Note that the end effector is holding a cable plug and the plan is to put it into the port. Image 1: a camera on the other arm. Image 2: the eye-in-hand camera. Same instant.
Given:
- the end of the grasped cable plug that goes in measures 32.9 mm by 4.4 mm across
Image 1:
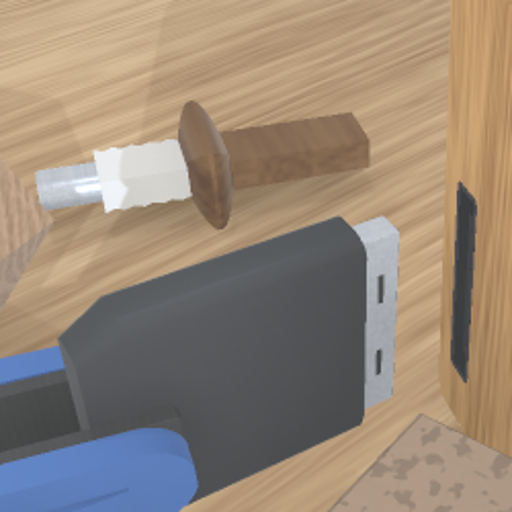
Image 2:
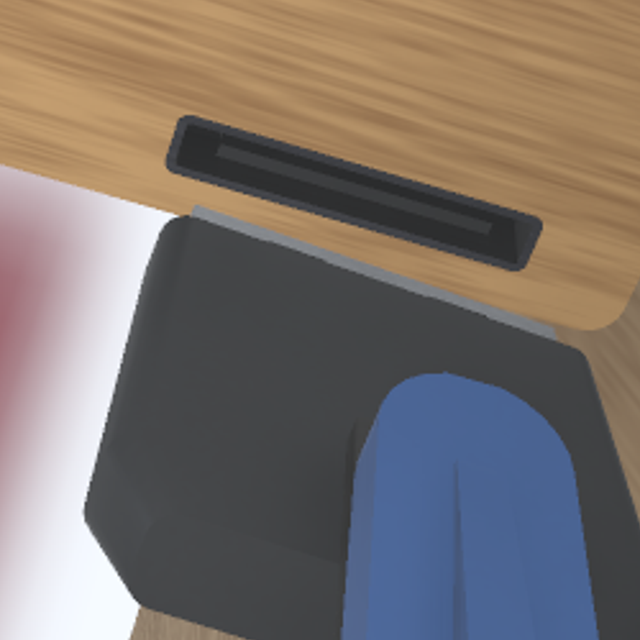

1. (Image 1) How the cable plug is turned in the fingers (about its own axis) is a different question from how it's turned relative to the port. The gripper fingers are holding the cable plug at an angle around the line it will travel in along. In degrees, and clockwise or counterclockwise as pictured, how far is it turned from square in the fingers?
3 degrees, clockwise

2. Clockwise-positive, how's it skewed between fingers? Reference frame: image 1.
+3°

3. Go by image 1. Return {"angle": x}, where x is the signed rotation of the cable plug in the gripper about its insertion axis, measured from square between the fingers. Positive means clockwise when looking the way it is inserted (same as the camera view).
{"angle": 3}

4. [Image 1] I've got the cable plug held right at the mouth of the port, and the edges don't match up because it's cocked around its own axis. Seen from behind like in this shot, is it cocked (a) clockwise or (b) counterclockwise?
a

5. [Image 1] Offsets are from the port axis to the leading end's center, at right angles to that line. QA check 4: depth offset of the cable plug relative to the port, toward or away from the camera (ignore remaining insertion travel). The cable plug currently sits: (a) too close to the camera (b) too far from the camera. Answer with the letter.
b

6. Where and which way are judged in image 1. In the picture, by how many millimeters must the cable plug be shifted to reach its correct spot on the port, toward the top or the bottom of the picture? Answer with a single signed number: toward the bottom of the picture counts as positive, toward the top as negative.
-1 mm

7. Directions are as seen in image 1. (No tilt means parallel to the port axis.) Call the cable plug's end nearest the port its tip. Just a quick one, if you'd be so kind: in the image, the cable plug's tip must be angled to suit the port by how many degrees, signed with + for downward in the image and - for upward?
+7°

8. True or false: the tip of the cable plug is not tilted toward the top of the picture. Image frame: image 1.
False

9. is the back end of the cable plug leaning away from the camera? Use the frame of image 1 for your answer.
no
